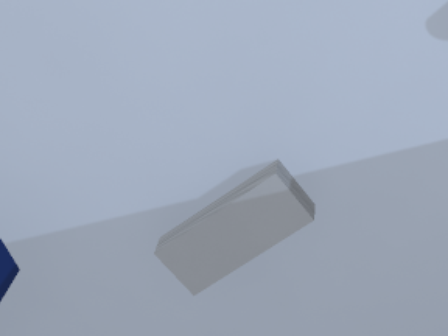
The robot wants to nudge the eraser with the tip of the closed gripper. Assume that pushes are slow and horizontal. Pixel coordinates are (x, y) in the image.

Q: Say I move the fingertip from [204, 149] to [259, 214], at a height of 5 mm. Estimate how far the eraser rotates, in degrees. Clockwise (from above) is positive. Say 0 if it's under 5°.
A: 29
